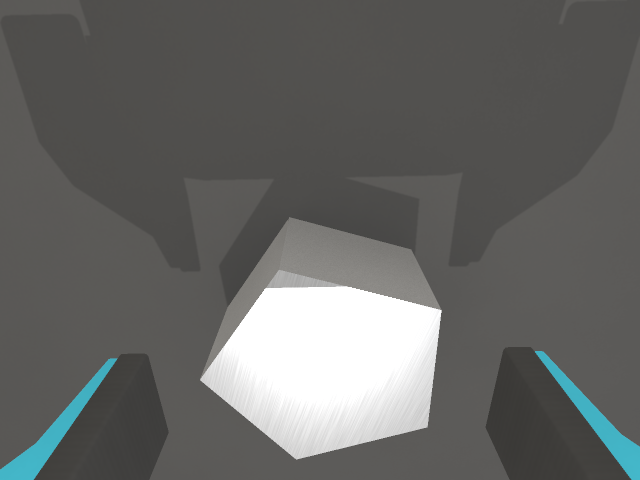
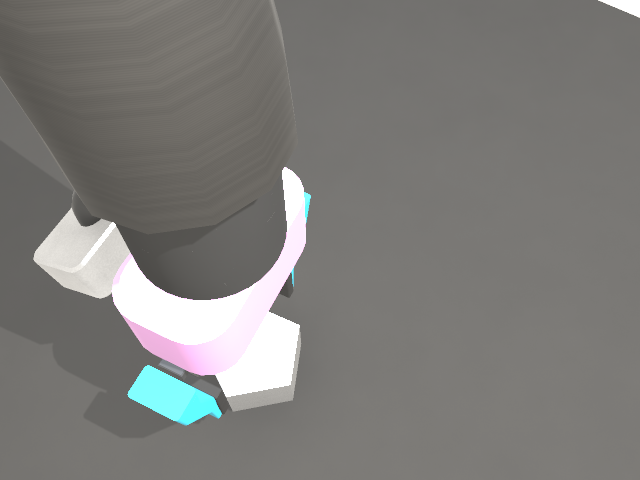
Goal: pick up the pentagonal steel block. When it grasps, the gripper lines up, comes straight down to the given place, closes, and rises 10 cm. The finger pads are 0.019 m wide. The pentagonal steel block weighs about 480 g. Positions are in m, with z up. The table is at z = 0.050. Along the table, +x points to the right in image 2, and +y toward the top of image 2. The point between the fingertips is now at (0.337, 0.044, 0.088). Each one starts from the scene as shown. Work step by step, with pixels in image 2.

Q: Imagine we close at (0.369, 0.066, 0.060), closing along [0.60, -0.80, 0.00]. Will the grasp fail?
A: Open fingertips: (270, 283) and (337, 367)
Their height above the table: 0.010 m
Way in: clear.
The fingers overlap it by 0.019 m from their tips.
They meet a corner or a slope.
That's too steep for friction to hold.
Answer: Yes.

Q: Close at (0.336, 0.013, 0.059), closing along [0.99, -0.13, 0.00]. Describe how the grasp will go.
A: Open fingertips: (184, 404) and (302, 420)
Their height above the table: 0.009 m
Way in: clear.
The fingers overlap it by 0.020 m from their tips.
They only catch its edge, so the first finger pushes it aside.
Answer: A finger catches its edge, and pushes it aside.

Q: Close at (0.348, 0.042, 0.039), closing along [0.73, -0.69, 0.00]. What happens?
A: Open fingertips: (230, 338) and (308, 412)
Their height above the table: -0.011 m
Way in: a finger hits the table at (321, 394).
Answer: A finger hits the table on the way in.
